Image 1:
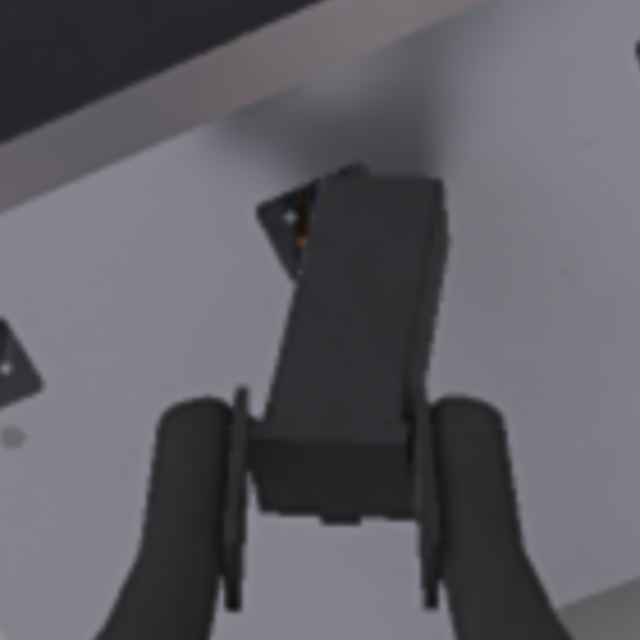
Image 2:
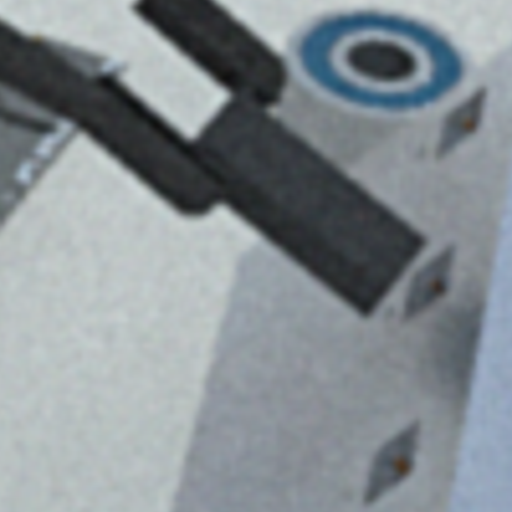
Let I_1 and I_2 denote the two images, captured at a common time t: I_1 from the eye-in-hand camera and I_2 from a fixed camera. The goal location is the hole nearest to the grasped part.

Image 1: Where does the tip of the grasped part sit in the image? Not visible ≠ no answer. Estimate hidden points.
(386, 210)
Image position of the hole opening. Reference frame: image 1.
(328, 223)
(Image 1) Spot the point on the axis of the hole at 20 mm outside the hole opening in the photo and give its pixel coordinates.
(328, 336)
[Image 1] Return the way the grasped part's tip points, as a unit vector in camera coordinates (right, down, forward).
[0.14, -0.72, 0.68]
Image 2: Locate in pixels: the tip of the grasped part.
(398, 280)
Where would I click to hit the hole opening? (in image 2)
(428, 283)
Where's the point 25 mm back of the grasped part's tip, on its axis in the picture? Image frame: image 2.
(228, 144)
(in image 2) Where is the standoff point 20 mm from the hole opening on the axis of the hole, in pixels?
(304, 177)
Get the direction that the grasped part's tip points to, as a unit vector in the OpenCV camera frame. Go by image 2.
[0.78, 0.62, -0.03]
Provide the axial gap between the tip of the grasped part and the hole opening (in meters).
0.0050 m
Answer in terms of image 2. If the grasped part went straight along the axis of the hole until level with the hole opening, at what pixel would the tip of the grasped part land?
(429, 307)
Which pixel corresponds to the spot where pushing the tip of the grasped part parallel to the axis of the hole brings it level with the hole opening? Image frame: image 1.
(384, 185)
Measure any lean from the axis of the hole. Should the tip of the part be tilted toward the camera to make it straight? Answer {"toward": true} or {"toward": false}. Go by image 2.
{"toward": false}
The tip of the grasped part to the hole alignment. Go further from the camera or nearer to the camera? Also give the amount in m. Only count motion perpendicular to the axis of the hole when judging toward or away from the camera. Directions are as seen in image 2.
further, 0.0053 m
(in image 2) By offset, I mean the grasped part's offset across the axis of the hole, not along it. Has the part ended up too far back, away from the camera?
No
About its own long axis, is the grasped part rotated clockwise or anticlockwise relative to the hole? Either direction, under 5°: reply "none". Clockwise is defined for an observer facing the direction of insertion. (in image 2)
clockwise
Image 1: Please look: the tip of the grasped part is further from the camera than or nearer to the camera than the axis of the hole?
nearer
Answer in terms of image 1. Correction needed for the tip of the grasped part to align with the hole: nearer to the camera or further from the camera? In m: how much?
further, 0.0032 m
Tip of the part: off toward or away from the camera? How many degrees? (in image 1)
Toward, 18°
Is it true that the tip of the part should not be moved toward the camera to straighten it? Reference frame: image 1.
Yes
